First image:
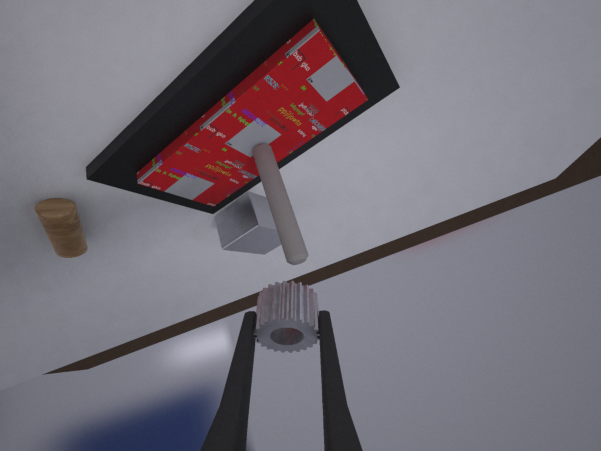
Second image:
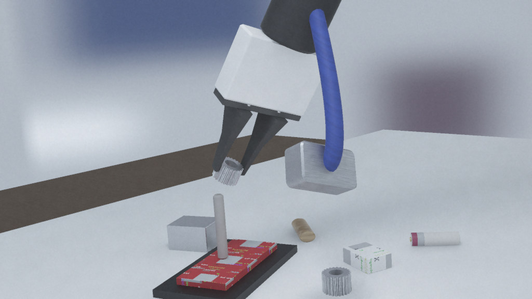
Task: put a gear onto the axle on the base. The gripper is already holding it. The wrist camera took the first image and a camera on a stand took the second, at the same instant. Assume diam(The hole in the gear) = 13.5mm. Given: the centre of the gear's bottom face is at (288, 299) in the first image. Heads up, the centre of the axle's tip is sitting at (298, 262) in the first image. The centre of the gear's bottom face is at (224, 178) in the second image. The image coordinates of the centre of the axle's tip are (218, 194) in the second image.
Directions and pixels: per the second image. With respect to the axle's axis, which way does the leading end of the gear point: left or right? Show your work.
Leading end at (224, 178)
10 mm back along its center line: (228, 170)
If it were straight, that would be at (223, 168)
The difference has a component of 4.4 px right
At about 1.01 px/mm, that's 4.4 / 1.01 = 4.4 mm
Its tail end leans asin(4.4 / 10) = 26° that way, so its leading end points left
Final answer: left
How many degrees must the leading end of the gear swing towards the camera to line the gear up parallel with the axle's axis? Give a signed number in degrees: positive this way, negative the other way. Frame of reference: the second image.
+17
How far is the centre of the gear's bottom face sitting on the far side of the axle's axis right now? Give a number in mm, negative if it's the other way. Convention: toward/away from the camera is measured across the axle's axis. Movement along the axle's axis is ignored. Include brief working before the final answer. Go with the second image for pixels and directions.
The second image: leading end at (224, 178), axle at (218, 194)
The first image: leading end at (288, 299), axle at (298, 262)
Let g be the gap along the axis, d the offset away from the second image's camera, and s the offset to the right in the second image
s ≈ 7.8 mm
In the second image it looks 15.4 mm out along the axis: 0.97 g + 0.24 d = 15.4
In the first image it looks -9.7 mm across the axis (right is positive): -0.53 d - 0.85 s = -9.7
Solving: g = 14.4 mm, d = 5.8 mm
Final answer: +5.8
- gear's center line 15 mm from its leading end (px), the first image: (287, 330)
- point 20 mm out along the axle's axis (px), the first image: (313, 304)
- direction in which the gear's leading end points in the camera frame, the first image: [0.00, -0.66, 0.75]
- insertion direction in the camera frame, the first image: [-0.31, -0.87, 0.38]
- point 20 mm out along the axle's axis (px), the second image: (216, 174)
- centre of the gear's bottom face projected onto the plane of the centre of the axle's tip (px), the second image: (225, 192)
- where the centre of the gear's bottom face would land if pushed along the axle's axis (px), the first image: (278, 269)
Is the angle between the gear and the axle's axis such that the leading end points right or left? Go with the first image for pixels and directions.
right
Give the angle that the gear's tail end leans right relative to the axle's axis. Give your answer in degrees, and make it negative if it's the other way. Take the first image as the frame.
-15
